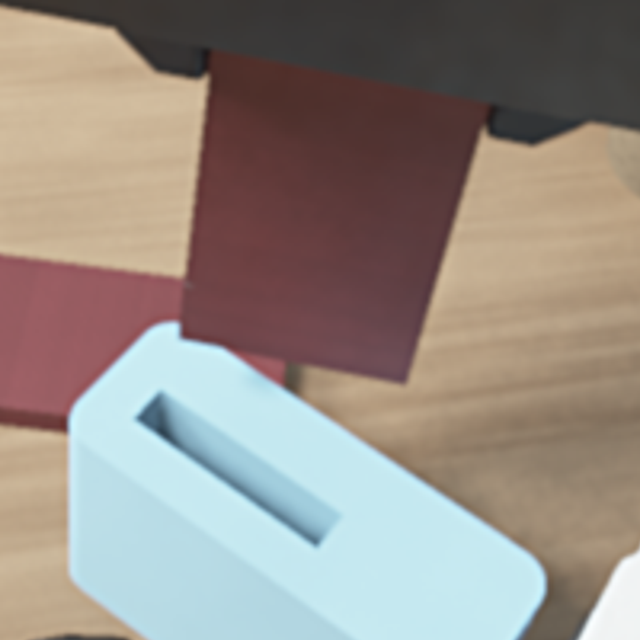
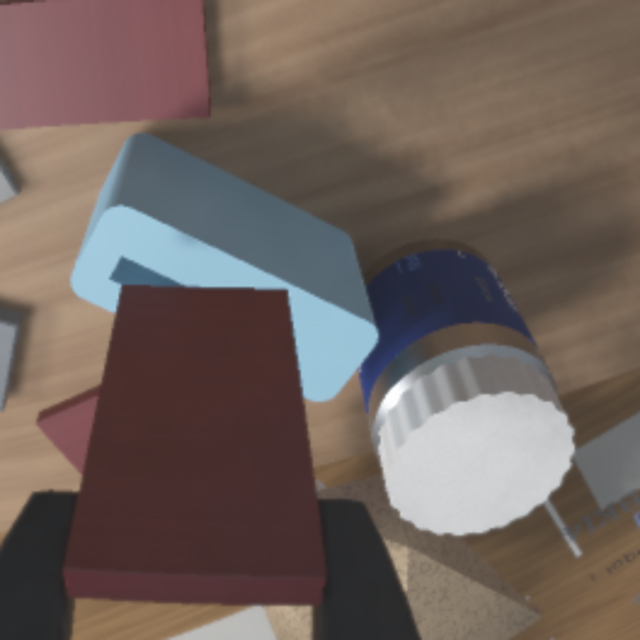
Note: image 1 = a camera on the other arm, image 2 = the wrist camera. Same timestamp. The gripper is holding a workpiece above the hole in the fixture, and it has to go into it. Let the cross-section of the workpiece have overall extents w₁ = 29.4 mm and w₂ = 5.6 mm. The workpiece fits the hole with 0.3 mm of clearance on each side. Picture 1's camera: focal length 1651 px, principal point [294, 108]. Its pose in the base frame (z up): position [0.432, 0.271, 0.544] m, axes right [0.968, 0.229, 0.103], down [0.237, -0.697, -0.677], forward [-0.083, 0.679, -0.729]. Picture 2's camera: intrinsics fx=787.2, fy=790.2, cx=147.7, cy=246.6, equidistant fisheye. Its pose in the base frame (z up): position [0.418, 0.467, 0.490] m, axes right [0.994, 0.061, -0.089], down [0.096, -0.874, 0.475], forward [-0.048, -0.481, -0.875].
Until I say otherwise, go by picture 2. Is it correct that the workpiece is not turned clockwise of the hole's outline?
Yes

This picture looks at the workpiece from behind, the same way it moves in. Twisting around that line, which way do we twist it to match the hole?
Clockwise.
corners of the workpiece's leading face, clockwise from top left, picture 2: [121, 284], [287, 287], [285, 314], [122, 310]
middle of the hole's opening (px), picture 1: [236, 466]

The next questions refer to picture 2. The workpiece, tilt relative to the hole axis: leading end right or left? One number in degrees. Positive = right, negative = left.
-1
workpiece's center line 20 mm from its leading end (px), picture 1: [315, 247]
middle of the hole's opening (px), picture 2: [182, 298]
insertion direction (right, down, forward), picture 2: [0.09, -0.48, 0.88]
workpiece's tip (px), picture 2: [204, 299]

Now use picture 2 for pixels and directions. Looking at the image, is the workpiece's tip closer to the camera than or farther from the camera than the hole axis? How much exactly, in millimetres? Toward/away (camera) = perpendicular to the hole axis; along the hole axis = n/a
9.7 mm closer

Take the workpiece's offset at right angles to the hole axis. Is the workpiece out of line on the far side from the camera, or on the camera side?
On the camera side, 9.7 mm.
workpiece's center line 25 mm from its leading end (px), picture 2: [201, 385]
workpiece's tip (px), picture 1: [294, 346]
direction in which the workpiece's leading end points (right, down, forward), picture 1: [-0.12, 0.69, 0.72]
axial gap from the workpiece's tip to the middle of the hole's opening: 15.2 mm
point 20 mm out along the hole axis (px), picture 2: [176, 358]
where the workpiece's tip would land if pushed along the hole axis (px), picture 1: [282, 411]
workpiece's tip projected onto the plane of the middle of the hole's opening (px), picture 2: [206, 257]

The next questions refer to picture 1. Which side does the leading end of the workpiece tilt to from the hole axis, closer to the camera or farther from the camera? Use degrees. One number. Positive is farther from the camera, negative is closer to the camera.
-1

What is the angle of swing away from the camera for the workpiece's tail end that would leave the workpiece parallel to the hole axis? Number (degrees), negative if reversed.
-1
